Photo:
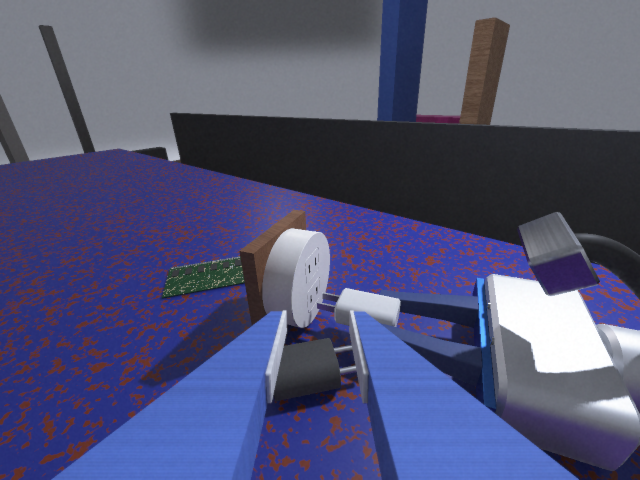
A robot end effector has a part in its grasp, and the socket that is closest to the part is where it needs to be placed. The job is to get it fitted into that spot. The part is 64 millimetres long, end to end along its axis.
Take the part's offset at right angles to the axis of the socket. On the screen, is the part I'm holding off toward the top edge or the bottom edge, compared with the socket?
bottom
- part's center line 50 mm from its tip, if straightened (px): (379, 313)
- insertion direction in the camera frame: [-0.93, -0.14, 0.35]
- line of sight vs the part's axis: 72 deg
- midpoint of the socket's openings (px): (314, 294)

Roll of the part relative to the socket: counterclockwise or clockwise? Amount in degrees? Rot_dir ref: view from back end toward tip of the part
counterclockwise, 4 deg

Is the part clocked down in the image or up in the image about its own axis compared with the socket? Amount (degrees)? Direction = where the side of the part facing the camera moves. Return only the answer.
down, 4 deg
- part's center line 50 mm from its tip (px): (379, 313)
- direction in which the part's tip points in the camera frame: [-0.93, -0.14, 0.35]
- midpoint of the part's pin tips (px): (319, 300)

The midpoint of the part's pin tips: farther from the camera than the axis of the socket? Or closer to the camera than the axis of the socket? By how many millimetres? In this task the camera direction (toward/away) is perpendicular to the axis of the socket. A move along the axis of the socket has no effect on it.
Hard to tell from this view: probably between 13 mm closer and 2 mm closer. A closer look or another angle would help.
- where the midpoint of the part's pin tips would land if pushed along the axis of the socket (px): (311, 298)

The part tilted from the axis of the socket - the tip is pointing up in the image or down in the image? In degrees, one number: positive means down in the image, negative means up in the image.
0

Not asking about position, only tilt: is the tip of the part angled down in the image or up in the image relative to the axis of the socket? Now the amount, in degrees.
0 deg
